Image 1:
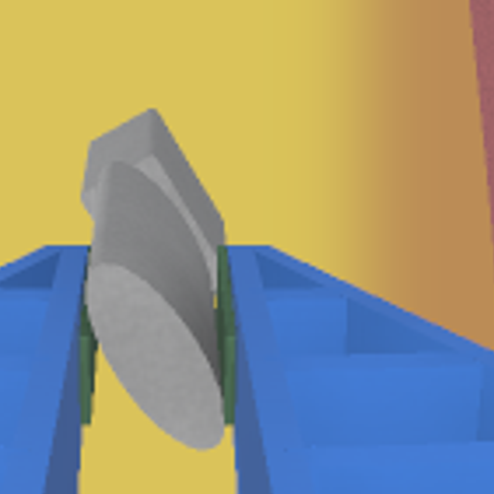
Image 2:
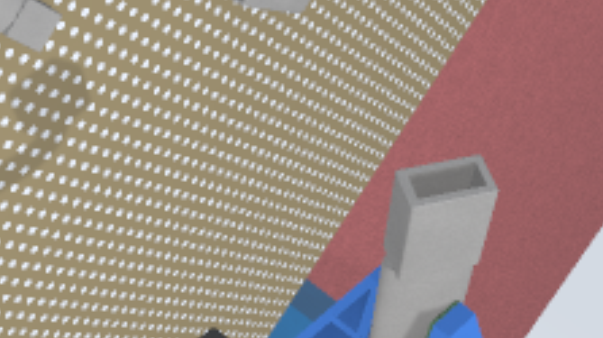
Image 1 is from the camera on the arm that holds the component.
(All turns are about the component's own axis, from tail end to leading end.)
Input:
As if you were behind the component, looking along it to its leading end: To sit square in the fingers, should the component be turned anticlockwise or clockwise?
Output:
clockwise
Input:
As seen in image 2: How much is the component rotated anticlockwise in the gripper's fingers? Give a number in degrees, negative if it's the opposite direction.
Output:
-30.2
